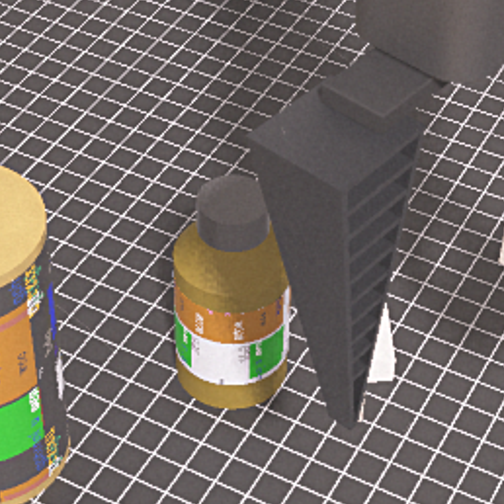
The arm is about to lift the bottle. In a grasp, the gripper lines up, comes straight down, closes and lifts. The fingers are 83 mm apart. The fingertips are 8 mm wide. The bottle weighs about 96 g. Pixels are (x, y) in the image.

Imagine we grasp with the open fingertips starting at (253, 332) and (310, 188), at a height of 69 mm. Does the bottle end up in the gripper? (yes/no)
no
